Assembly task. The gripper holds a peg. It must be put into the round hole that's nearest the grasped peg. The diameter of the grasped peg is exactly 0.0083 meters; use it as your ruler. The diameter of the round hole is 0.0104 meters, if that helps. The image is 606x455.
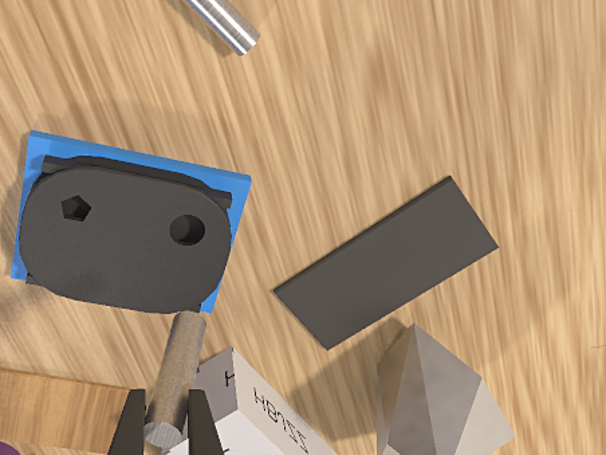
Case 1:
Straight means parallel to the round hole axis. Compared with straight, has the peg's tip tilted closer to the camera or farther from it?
Closer to the camera.

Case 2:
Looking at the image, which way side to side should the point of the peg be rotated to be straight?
Left

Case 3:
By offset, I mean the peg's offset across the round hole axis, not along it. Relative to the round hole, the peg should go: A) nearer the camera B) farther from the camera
A

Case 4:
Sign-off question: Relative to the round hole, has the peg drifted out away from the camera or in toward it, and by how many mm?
Out away from the camera, 3 mm

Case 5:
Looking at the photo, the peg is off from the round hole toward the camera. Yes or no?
No
